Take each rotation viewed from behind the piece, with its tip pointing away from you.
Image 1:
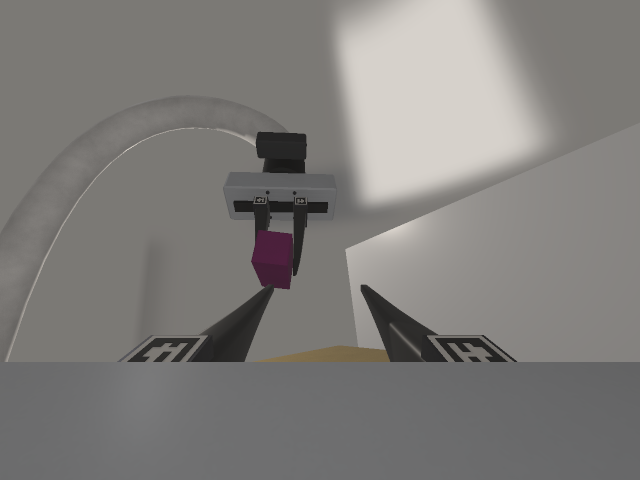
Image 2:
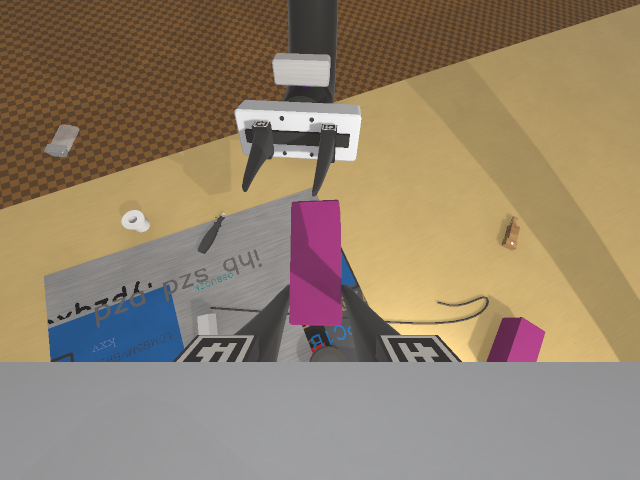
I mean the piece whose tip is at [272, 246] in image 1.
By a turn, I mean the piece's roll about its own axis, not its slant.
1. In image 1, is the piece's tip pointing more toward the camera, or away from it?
Toward
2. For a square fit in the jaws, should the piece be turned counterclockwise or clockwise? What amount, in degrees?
7 degrees clockwise
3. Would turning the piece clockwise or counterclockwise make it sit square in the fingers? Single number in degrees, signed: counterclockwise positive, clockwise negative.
-7
